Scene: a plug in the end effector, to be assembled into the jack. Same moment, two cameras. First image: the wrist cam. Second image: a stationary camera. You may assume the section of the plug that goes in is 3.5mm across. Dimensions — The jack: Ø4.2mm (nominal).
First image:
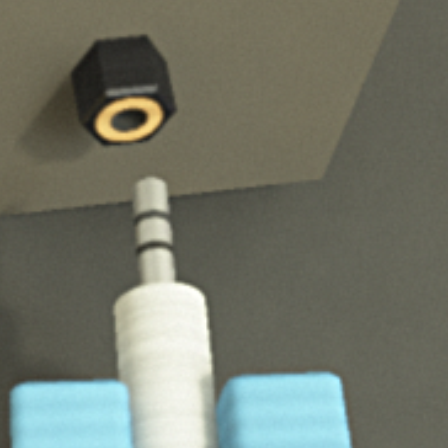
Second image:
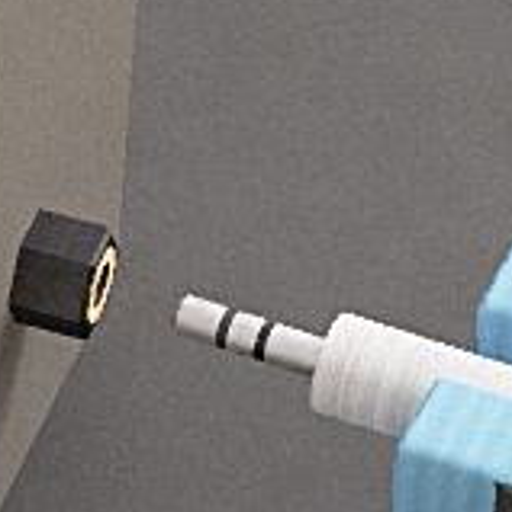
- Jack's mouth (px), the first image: x=129, y=119
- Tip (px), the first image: x=148, y=184
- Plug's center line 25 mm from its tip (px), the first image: x=168, y=410
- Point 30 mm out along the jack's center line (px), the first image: x=182, y=387
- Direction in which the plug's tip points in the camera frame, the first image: [-0.05, -0.93, 0.37]
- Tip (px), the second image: x=178, y=313
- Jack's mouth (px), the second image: x=101, y=285
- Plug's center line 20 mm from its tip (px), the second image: x=395, y=383
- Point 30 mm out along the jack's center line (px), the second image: x=439, y=374
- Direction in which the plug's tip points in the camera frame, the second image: [-0.90, -0.31, 0.29]
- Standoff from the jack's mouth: 7 mm
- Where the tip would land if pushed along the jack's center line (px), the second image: x=103, y=293
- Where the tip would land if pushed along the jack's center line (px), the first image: x=137, y=130
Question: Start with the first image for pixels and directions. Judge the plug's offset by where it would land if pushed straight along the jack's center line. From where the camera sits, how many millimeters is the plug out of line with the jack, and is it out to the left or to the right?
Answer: 1 mm, to the right
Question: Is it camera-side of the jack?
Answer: No.
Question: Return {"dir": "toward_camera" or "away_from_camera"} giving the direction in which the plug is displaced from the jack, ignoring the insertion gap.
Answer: {"dir": "away_from_camera"}
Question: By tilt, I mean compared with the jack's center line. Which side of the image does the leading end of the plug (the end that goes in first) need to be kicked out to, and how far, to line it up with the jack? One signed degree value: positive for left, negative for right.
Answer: 5°
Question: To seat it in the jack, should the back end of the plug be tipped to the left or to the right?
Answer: right
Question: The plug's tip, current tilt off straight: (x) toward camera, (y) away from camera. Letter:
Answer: y
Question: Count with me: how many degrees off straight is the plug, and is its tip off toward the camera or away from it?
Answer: 2 degrees, away from the camera.
